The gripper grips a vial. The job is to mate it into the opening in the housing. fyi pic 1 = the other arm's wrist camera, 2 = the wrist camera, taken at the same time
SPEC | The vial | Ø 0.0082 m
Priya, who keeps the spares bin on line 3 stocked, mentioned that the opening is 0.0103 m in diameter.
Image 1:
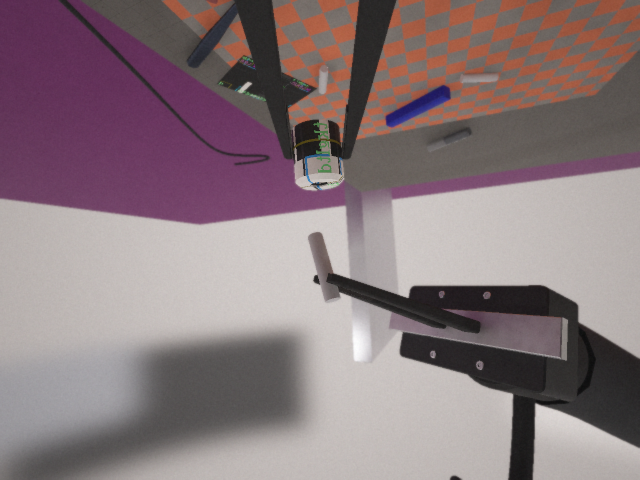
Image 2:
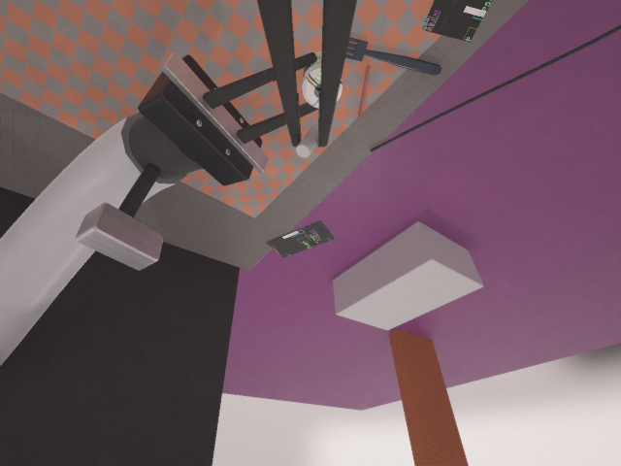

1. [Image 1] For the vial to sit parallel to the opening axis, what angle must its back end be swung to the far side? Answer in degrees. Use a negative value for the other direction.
17

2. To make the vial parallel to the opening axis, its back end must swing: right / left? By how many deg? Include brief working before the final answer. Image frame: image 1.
Tip at (314, 235)
30 mm back along its center line: (329, 288)
If it were straight, that would be at (319, 291)
The difference has a component of 10.1 px right
At about 1.94 px/mm, that's 10.1 / 1.94 = 5.2 mm
Its back end leans asin(5.2 / 30) = 10° that way, so its tip points left
Answer: Left, 10°

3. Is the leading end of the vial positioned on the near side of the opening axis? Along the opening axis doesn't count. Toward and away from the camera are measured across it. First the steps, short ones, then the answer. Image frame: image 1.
Image 1: tip at (314, 235), opening at (319, 184)
Image 2: tip at (323, 120), opening at (321, 91)
Let g be the gap along the axis, d the offset away from image 1's camera, and s the offset to the right in image 1
s ≈ -5.2 mm
In image 1 it looks 26.4 mm out along the axis: 0.96 g + 0.27 d = 26.4
In image 2 it looks 0.1 mm across the axis (right is positive): 0.9 d - 0.43 s = 0.1
Solving: g = 28.2 mm, d = -2.4 mm
Answer: Yes
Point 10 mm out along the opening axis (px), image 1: (321, 202)
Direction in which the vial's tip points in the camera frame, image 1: [-0.25, -0.89, 0.38]
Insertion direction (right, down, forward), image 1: [-0.09, -0.99, 0.10]
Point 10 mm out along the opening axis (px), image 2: (322, 98)
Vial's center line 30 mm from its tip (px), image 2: (306, 145)
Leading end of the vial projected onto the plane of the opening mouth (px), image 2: (322, 99)
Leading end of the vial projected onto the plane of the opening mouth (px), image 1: (310, 184)

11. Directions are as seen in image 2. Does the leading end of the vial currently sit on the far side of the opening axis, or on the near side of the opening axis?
Far side
